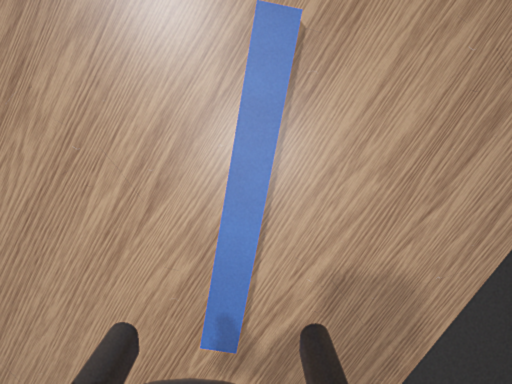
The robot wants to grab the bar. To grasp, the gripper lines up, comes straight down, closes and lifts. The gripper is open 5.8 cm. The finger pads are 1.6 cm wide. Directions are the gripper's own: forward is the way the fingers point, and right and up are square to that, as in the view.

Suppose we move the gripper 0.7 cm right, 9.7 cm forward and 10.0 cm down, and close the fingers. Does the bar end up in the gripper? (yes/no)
no

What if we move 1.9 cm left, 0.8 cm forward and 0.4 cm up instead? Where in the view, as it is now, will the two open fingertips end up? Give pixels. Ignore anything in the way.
(99, 315) and (248, 316)

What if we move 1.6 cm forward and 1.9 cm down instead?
(156, 353) and (291, 354)

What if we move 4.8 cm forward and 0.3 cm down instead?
(173, 282) and (284, 283)

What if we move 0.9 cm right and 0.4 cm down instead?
(166, 348) and (322, 349)

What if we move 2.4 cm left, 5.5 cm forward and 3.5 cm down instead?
(137, 327) and (239, 328)

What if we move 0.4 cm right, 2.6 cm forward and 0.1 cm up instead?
(169, 297) and (297, 298)

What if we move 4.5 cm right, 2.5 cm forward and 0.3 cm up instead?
(262, 296) and (391, 298)
